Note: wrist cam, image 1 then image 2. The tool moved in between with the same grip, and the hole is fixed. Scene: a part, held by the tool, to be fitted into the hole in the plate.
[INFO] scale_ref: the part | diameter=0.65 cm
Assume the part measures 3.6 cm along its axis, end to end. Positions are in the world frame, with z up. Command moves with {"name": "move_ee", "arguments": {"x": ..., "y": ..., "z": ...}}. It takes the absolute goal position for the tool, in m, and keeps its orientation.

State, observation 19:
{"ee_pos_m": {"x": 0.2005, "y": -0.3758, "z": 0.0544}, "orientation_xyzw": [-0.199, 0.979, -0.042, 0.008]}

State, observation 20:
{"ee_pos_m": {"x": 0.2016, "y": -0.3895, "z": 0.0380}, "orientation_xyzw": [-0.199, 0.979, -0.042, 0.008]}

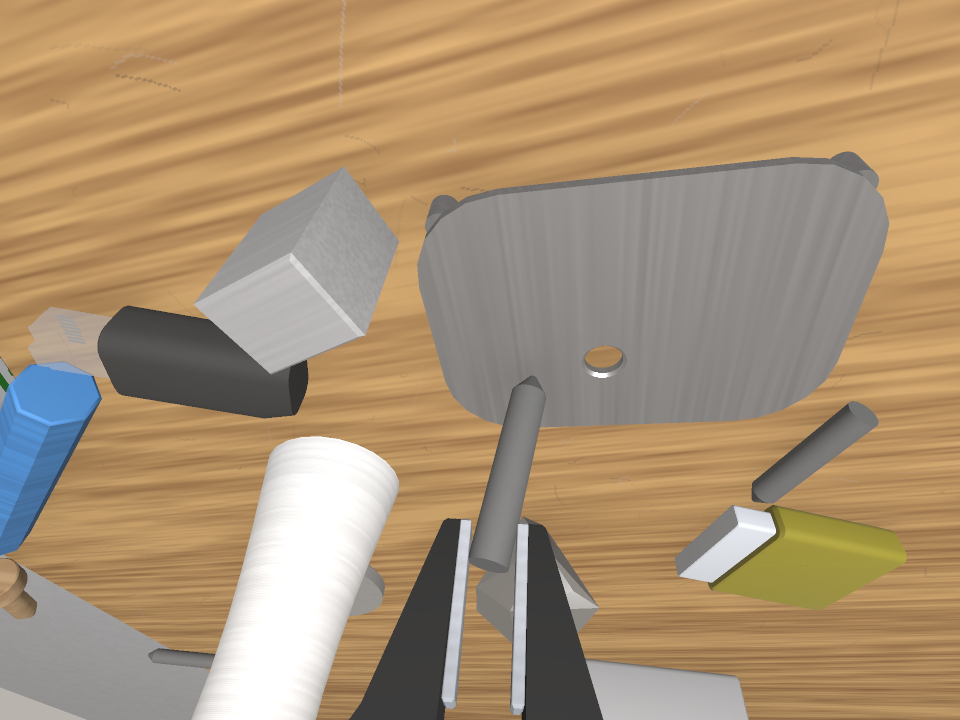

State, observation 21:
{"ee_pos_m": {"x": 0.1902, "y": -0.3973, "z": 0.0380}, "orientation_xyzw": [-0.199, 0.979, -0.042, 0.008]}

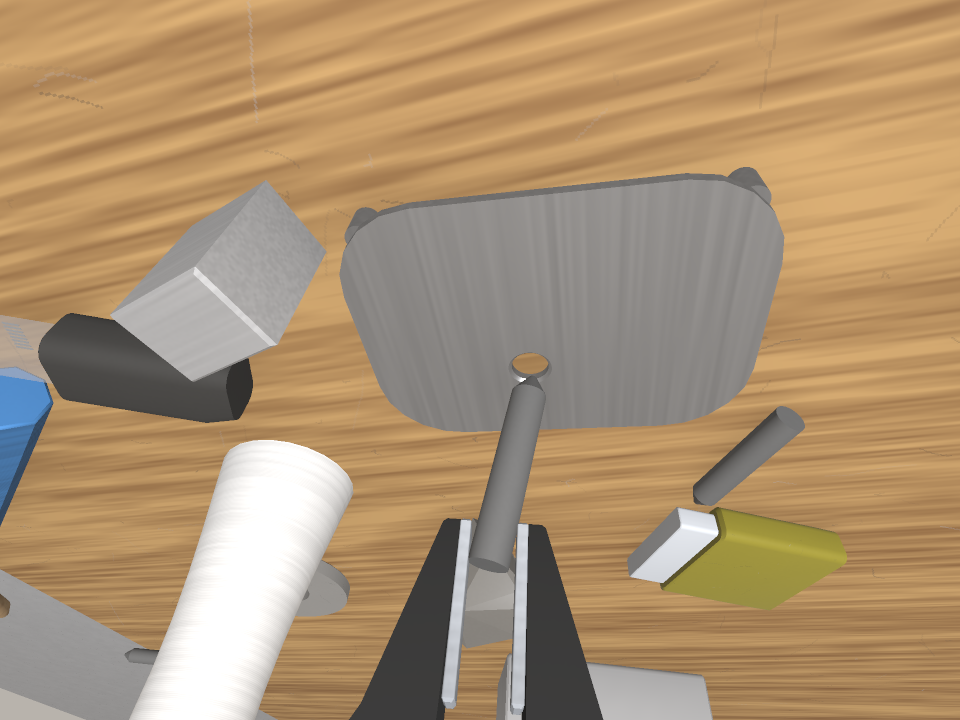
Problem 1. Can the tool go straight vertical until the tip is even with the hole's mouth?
{"name": "move_ee", "arguments": {"x": 0.1902, "y": -0.3973, "z": 0.0366}}
